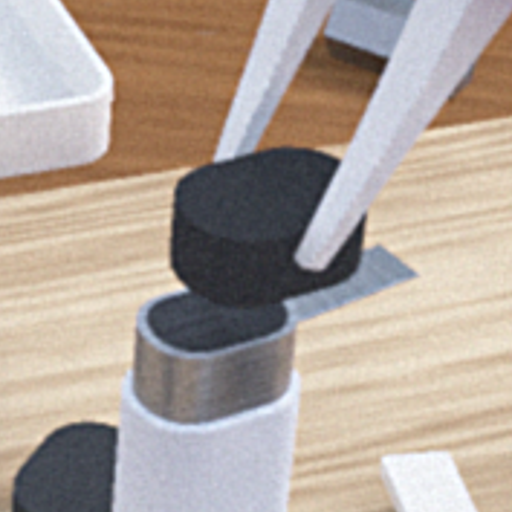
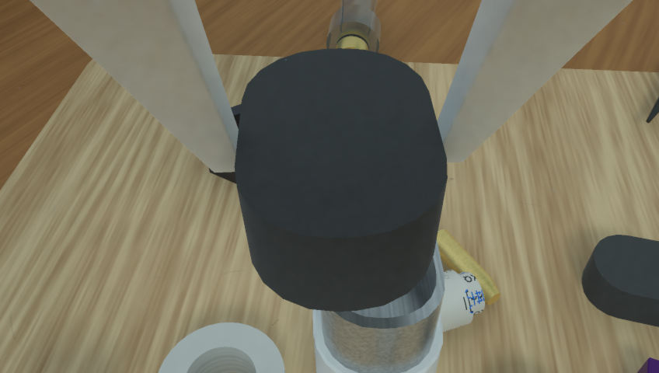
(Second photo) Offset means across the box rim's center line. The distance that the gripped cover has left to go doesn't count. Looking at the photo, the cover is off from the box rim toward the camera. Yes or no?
Yes
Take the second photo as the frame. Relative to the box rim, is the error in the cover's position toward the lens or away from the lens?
Toward the lens
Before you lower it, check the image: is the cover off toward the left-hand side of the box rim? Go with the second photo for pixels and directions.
Yes
